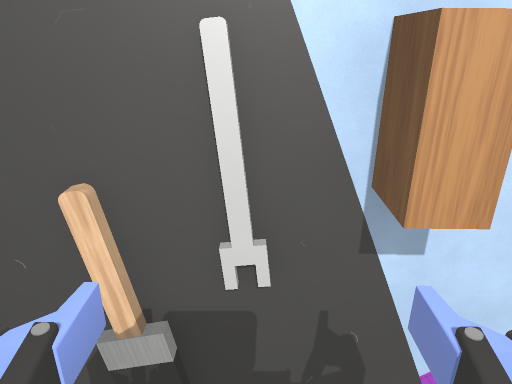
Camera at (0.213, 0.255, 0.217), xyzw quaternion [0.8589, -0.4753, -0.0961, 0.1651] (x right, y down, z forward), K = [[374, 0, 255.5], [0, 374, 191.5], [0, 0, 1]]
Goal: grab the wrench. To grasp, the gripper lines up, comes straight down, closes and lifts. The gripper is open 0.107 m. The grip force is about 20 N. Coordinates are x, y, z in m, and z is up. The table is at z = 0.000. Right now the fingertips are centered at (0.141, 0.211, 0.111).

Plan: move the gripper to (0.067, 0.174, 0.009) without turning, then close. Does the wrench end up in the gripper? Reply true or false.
false

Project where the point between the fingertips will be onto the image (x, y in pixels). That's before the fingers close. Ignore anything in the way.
(245, 304)
